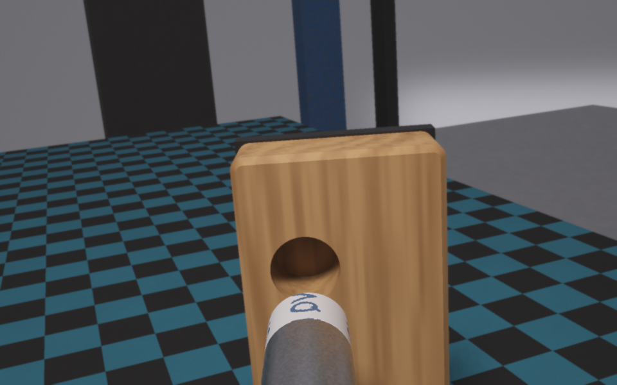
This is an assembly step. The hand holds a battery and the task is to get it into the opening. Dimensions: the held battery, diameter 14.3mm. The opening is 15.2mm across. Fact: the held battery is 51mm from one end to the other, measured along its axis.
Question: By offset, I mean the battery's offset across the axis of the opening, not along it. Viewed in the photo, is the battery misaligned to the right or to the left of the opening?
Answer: Right
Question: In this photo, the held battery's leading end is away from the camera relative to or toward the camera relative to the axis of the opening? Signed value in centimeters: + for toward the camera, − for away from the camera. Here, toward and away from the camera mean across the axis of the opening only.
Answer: -0.03
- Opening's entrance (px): [305, 269]
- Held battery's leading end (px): [308, 328]
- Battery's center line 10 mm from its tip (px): [308, 358]
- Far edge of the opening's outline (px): [304, 302]
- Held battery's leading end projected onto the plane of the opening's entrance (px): [309, 271]
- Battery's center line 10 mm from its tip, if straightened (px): [308, 358]
